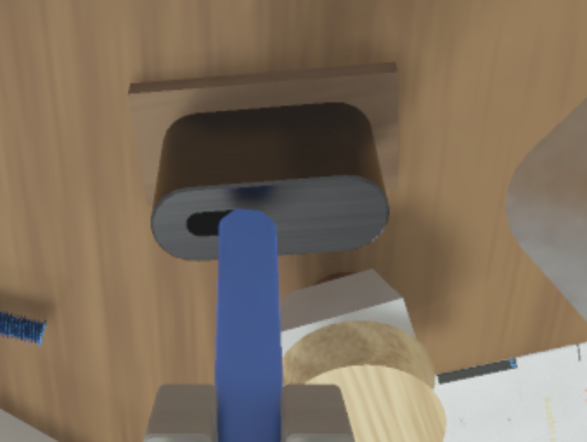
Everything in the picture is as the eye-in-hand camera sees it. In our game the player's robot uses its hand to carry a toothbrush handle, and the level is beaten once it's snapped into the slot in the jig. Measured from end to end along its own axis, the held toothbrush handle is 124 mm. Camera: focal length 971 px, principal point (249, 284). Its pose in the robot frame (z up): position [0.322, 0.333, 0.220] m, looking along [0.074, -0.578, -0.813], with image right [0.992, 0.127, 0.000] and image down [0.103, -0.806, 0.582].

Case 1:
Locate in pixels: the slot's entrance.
(215, 223)
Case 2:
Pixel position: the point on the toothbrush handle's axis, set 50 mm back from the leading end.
(249, 385)
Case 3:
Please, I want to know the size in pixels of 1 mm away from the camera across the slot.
4.0
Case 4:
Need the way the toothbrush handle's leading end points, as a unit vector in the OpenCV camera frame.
[-0.01, -0.63, 0.78]
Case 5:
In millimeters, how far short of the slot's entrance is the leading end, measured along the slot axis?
4 mm
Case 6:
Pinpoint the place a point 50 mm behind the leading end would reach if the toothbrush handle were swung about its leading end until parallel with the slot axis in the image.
(247, 373)
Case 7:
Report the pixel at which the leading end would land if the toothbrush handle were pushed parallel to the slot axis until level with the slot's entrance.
(247, 206)
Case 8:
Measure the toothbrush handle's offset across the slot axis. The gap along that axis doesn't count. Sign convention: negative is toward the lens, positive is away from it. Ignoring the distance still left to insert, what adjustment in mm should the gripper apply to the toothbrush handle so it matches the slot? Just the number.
4
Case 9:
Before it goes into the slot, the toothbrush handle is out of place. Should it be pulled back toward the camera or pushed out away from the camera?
Pushed out
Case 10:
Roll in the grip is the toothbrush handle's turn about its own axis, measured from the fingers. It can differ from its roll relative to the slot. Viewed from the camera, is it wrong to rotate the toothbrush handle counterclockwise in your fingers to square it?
No
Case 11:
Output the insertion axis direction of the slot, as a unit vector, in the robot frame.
[0.00, 0.00, -1.00]
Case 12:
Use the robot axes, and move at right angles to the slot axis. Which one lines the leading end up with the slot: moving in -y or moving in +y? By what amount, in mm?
-y, 5 mm
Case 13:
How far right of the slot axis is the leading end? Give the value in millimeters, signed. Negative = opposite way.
7
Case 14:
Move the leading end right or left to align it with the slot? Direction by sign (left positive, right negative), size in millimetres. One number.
7
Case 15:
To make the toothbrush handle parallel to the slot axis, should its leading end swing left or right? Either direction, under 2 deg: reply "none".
none
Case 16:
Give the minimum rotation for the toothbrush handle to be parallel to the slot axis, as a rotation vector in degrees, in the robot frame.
[-3, -1, 0]
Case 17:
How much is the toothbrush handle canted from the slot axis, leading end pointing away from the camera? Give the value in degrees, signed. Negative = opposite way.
-3.2
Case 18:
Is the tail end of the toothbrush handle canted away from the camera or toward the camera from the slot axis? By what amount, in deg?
Away, 3.2 deg
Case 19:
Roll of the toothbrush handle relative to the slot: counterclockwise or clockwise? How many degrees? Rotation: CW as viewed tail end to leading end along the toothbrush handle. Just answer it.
Clockwise, 11.0 deg
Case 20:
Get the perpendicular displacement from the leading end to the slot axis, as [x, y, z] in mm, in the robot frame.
[-6.4, -5.1, 0.0]
